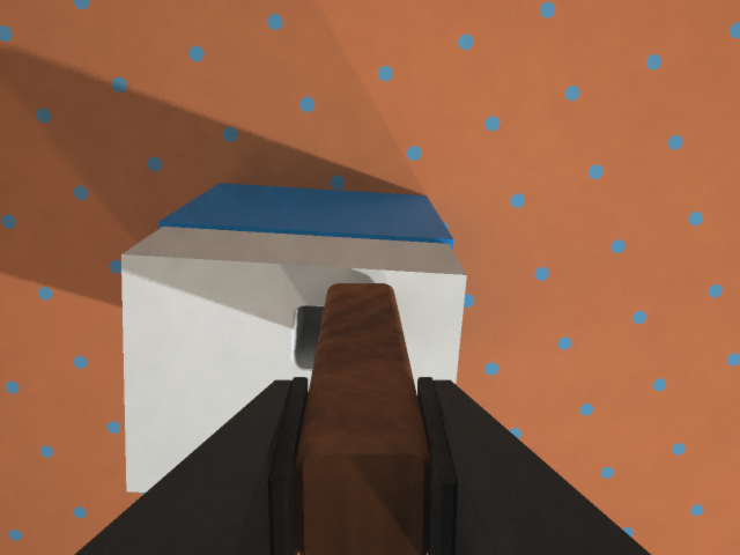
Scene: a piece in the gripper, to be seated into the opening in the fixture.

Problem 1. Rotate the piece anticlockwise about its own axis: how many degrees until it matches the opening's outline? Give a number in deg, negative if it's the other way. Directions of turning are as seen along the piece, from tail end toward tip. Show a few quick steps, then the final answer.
Across its tip, its midline runs from (331, 315) to (390, 315)
Matched to the opening, that would run from (331, 313) to (390, 317)
So it's rolled about 4° anticlockwise
Answer: -4
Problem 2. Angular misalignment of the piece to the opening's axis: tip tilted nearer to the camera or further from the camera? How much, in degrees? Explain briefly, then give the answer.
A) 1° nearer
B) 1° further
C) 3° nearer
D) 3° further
Tip at (360, 315)
50 mm back along its center line: (361, 402)
If it were straight, that would be at (359, 415)
The difference has a component of 13.4 px nearer to the camera
At about 5.9 px/mm, that's 13.4 / 5.9 = 2.3 mm
Its tail end leans asin(2.3 / 50) = 3° that way, so its tip points further from the camera
Answer: D
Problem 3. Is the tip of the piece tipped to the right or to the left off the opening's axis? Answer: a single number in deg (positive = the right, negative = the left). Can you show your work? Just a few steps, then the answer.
Tip at (360, 315)
50 mm back along its center line: (361, 402)
If it were straight, that would be at (359, 415)
The difference has a component of 1.0 px to the right
At about 6.4 px/mm, that's 1.0 / 6.4 = 0.2 mm
Its tail end leans asin(0.2 / 50) = 0° that way
Answer: 0
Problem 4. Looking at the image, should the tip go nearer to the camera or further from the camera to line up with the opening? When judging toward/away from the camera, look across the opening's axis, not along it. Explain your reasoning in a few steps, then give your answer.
Tip at (360, 315), opening at (326, 339)
Gap along the axis ≈ 1.9 mm
Pushed straight in, it lands at (360, 312)
Its miss has a component of 29.1 px nearer to the camera
Scale that way ≈ 4.11 px/mm
Offset = 29.1 / 4.11 = 7.1 mm
Answer: further
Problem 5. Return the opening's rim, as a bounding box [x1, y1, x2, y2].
[291, 305, 362, 372]
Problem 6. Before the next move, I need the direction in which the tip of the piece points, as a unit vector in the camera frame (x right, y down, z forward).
[-0.01, -0.19, 0.98]
